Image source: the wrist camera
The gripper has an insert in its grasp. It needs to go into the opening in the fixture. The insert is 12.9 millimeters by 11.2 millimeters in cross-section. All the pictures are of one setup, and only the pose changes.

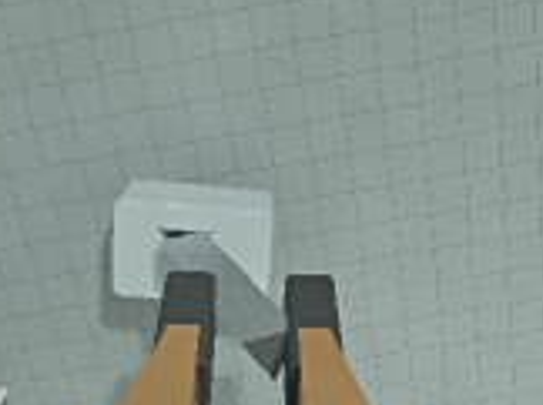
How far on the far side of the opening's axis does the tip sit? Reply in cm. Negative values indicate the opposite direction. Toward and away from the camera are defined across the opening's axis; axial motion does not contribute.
0.00
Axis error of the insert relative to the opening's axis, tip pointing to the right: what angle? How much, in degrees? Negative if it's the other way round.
-20
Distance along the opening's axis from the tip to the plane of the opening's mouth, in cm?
Hard to tell at this size: about 0.00 to 1.40 cm. A closer look would help.

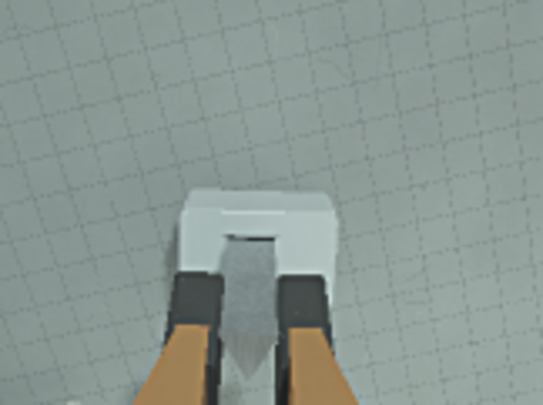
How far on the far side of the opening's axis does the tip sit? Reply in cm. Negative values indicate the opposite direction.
0.00
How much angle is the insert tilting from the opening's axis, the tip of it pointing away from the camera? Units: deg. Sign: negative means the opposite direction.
0
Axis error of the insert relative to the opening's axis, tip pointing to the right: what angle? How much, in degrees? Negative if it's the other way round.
0
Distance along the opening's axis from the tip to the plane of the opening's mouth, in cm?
Hard to tell at this size: about 0.00 to 1.30 cm. A closer look would help.

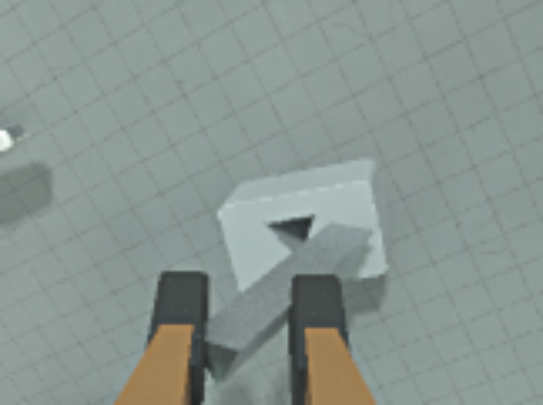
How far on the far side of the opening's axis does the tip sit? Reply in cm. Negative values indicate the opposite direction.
-0.72
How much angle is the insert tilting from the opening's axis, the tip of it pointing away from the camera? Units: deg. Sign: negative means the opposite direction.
-12
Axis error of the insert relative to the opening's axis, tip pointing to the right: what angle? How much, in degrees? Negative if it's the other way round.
17
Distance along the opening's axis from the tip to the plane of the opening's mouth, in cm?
Hard to tell at this size: about 0.00 to 1.70 cm. A closer look would help.

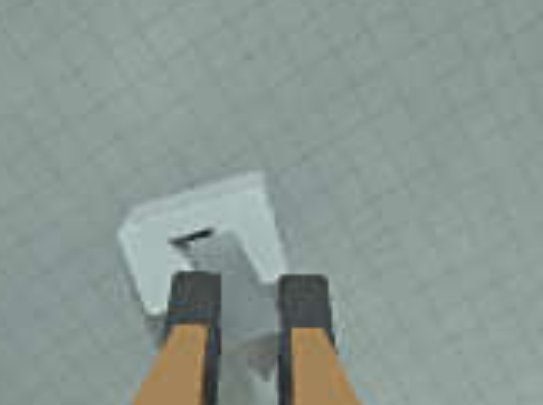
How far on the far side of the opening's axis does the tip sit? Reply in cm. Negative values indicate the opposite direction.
-0.34
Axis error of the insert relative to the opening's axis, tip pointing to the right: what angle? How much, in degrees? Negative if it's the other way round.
-12
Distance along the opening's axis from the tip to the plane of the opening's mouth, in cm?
Hard to tell at this size: about 0.00 to 1.90 cm. A closer look would help.
